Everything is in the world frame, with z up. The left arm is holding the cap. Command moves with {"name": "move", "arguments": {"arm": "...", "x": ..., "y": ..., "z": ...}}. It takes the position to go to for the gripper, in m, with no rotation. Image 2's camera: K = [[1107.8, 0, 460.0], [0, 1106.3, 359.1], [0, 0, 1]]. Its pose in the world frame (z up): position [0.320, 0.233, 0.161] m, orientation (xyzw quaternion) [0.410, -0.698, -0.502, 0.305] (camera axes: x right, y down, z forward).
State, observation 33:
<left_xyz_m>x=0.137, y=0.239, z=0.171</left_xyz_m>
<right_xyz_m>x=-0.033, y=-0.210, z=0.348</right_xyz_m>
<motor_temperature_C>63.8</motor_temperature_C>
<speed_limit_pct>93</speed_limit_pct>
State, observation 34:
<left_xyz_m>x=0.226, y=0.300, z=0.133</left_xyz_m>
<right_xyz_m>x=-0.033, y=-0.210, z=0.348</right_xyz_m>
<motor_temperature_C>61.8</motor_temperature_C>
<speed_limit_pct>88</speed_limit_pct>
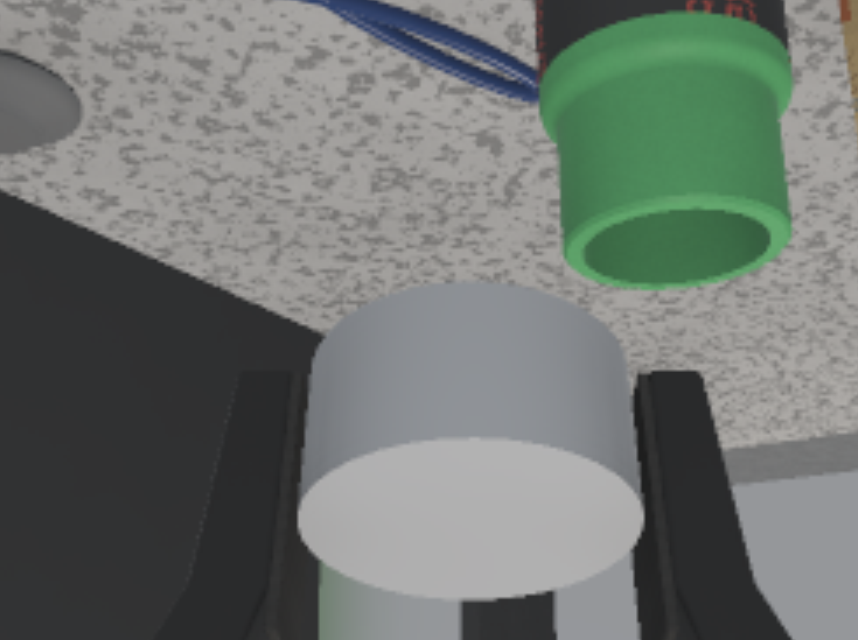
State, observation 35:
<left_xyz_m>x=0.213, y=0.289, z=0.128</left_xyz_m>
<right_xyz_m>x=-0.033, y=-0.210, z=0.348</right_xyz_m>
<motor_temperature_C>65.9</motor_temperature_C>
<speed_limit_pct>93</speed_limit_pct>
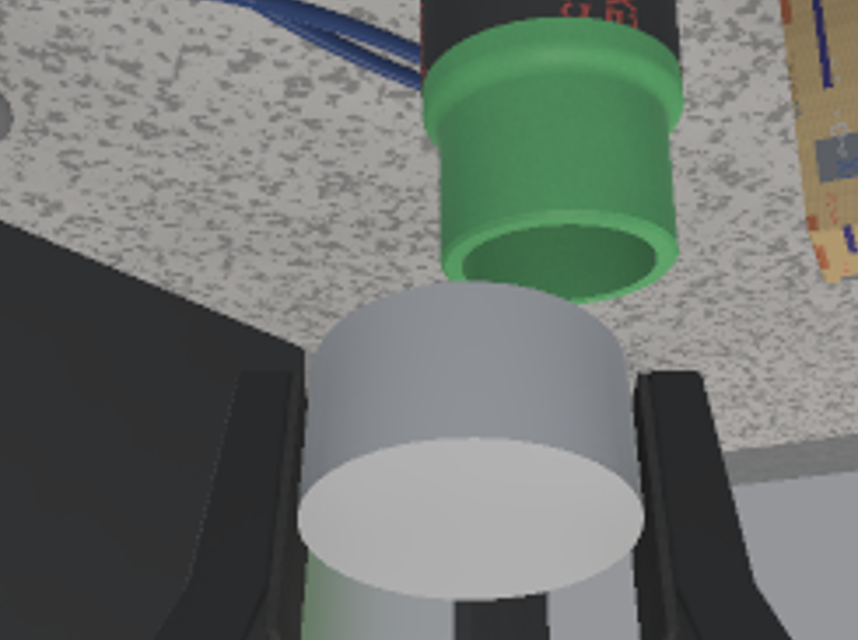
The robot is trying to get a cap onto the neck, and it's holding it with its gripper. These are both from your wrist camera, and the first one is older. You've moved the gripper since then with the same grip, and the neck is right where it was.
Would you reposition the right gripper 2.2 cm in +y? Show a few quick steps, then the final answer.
Now at x=-0.033, y=-0.210, z=0.348
Move by x=0.000, y=0.022, z=0.000
x: -0.033 + 0.000 = -0.033
y: -0.210 + 0.022 = -0.188
z: 0.348 + 0.000 = 0.348
=> {"name": "move", "arguments": {"arm": "right", "x": -0.033, "y": -0.188, "z": 0.348}}
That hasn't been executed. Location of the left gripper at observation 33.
x=0.137, y=0.239, z=0.171
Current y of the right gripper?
-0.210
